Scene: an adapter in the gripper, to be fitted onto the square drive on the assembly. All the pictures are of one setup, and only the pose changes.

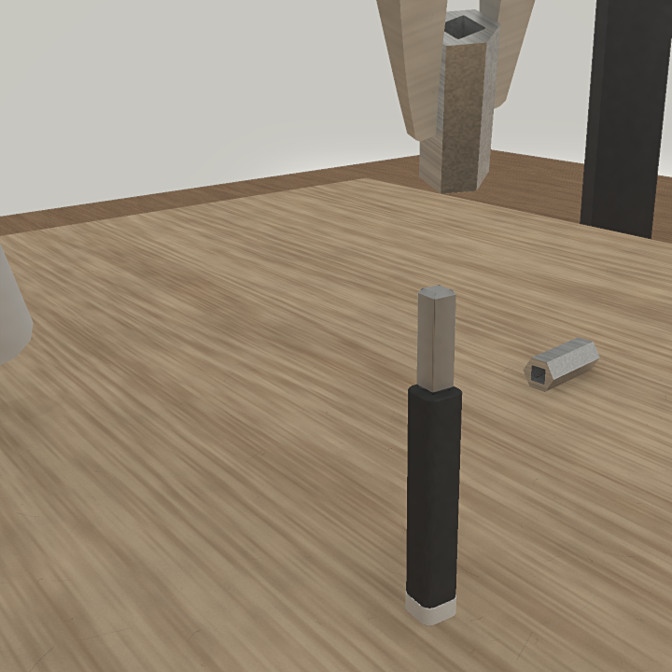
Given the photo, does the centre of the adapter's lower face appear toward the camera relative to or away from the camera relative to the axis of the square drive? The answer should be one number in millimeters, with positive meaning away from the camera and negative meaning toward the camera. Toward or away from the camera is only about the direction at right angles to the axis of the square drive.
-7.3
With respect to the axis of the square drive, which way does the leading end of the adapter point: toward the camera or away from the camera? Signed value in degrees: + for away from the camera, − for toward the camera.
26
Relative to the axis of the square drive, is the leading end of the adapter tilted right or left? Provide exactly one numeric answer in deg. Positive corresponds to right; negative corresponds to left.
-1
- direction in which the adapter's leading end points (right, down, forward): [0.06, 0.69, 0.72]

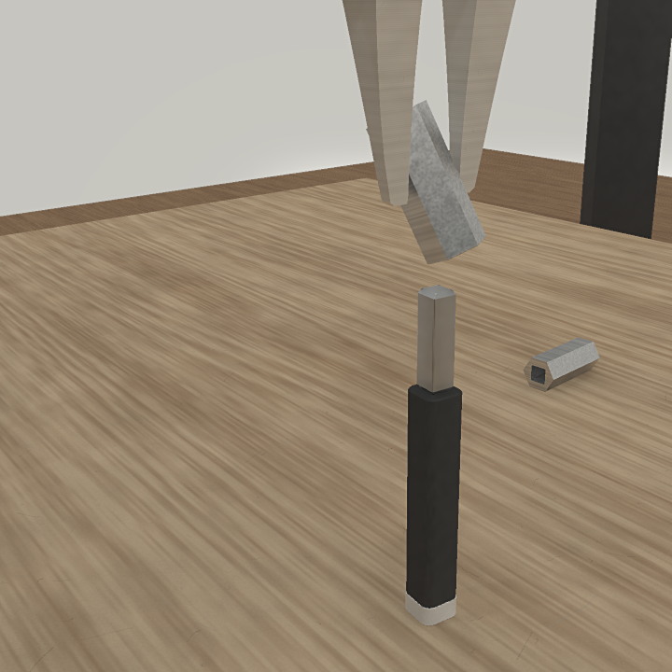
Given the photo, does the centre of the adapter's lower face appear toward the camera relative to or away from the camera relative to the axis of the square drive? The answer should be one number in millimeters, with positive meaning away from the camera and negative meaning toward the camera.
5.4
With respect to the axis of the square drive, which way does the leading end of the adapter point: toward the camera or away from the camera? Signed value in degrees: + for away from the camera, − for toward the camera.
-5
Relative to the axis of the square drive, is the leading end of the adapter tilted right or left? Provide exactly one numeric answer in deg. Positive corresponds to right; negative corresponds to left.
25
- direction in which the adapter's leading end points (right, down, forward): [0.43, 0.88, 0.18]

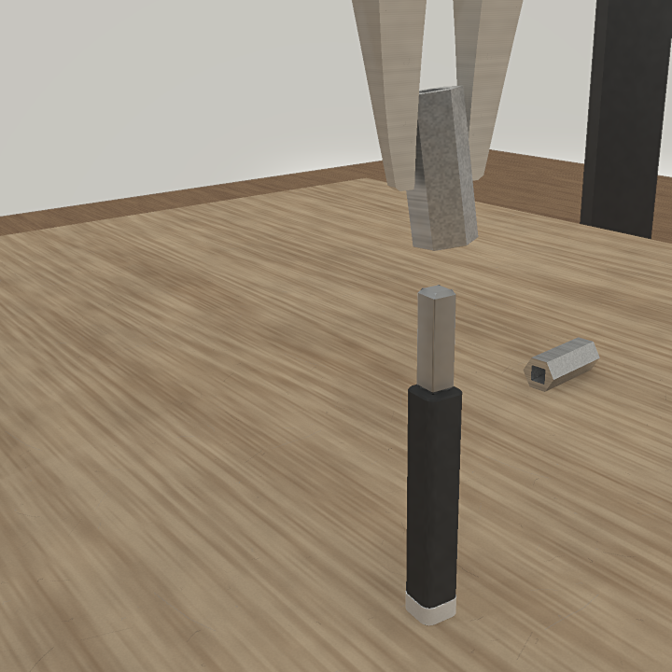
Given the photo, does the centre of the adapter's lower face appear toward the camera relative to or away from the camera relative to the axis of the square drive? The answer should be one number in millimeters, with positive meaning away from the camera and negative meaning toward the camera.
2.5
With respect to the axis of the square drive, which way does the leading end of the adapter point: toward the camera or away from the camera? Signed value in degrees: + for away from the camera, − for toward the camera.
-1
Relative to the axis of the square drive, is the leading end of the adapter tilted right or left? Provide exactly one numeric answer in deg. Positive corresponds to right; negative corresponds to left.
7
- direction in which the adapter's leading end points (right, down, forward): [0.15, 0.94, 0.31]

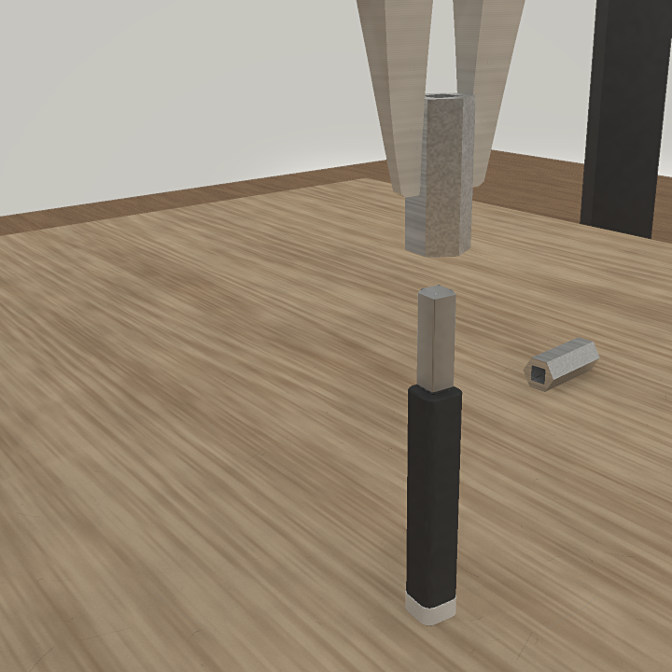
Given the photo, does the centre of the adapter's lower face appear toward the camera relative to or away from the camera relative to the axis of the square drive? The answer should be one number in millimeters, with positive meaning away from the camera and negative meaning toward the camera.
0.0
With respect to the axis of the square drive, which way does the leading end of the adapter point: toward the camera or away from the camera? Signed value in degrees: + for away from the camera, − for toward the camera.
0
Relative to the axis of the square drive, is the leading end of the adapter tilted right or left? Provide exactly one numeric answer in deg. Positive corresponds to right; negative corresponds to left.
0
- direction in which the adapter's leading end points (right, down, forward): [0.02, 0.94, 0.34]

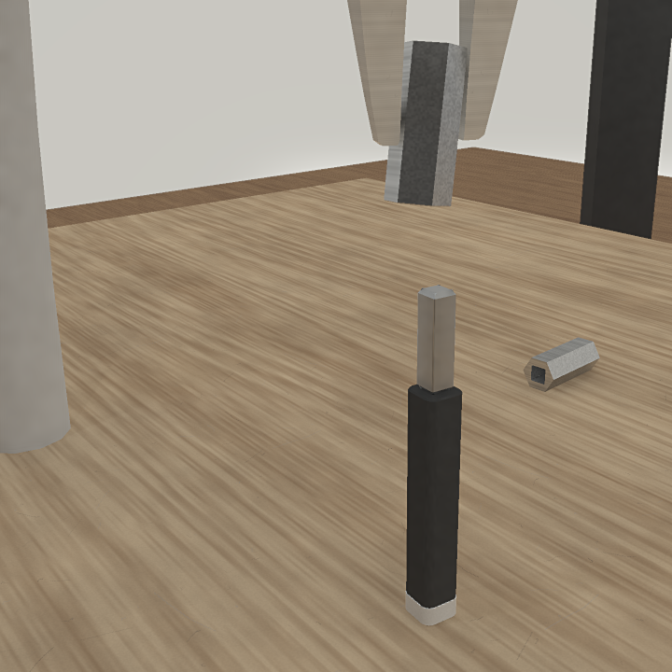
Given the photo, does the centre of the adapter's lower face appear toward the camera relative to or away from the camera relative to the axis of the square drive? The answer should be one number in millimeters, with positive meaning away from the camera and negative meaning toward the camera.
-1.3
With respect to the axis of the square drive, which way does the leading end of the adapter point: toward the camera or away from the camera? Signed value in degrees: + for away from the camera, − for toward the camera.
-9
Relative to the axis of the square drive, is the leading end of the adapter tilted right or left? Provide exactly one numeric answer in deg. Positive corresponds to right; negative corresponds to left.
-5
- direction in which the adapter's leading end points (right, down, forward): [-0.08, 0.98, 0.20]

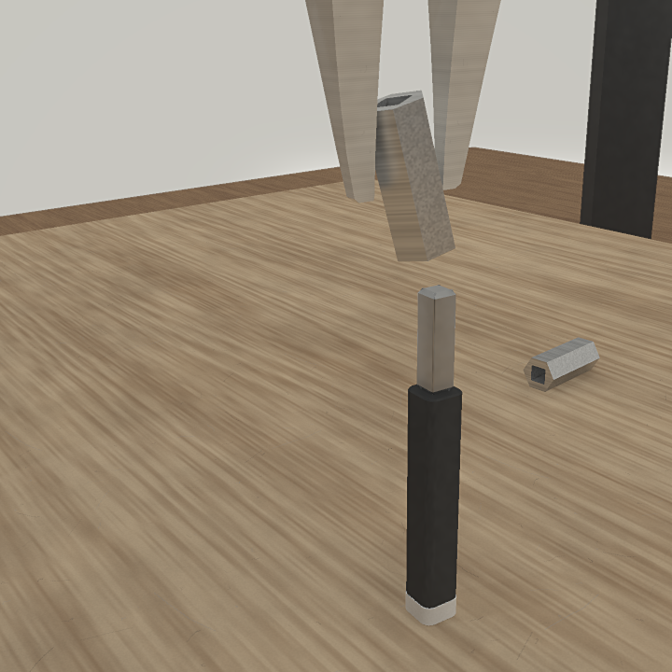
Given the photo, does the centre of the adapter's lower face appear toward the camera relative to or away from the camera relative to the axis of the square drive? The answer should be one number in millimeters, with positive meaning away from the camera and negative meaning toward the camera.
-3.8
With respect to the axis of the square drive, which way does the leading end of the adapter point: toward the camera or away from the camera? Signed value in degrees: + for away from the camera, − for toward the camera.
7
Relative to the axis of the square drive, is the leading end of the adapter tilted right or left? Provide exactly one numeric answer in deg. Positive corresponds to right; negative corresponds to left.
13
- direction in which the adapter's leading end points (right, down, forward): [0.25, 0.87, 0.42]

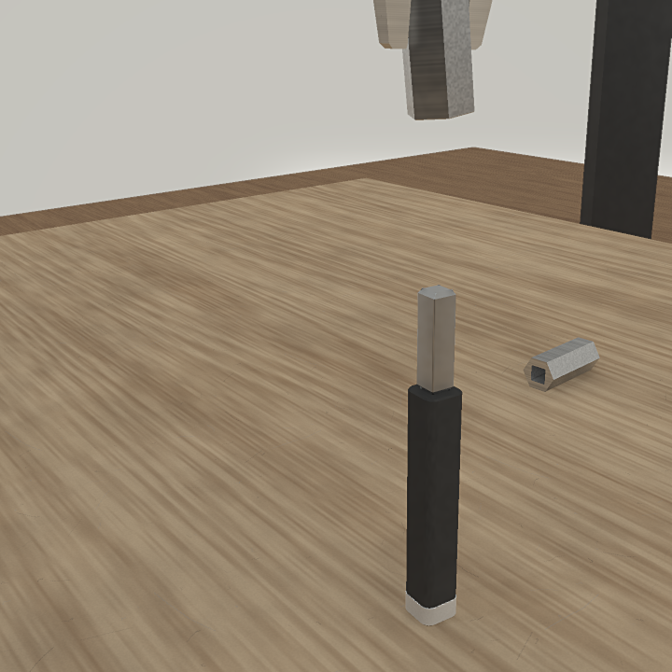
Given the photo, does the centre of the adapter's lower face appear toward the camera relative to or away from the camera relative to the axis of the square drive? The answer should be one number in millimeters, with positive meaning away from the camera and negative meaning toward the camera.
-0.1
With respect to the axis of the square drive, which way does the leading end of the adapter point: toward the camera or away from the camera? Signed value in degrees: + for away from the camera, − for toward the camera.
4
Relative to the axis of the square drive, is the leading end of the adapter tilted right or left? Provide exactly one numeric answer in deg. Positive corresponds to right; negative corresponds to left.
5
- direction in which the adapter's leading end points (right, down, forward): [0.12, 0.91, 0.39]
